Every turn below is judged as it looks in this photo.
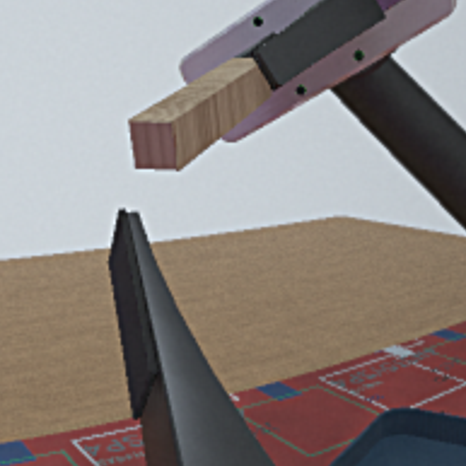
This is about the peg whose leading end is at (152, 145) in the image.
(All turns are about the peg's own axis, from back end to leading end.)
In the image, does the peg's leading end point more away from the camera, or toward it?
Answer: Toward
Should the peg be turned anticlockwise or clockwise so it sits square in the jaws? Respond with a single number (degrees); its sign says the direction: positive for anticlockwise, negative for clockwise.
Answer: 28
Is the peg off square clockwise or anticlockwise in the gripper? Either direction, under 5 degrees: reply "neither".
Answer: Clockwise
